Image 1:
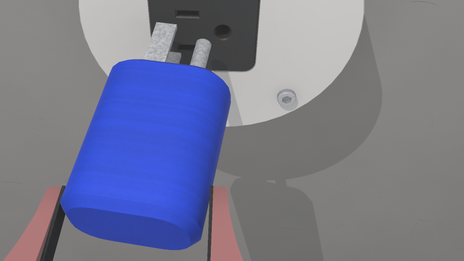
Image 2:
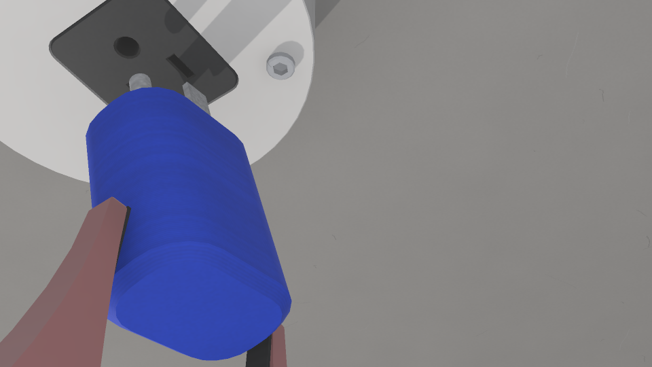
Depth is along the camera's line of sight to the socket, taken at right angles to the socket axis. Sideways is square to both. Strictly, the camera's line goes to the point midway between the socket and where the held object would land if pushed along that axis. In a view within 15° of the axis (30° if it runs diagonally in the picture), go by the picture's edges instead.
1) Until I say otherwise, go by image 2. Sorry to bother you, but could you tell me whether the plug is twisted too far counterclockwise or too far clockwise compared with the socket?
Counterclockwise
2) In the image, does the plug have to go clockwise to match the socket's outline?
Yes.
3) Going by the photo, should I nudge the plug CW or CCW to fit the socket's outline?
Nudge it 2° CW.
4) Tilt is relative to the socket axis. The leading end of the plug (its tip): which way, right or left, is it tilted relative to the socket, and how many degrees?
Left, 15°
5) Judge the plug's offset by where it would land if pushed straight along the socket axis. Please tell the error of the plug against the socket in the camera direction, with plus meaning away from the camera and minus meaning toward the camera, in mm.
+3.2 mm
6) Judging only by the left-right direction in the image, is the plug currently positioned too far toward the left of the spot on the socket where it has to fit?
No
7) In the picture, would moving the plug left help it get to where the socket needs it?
Yes
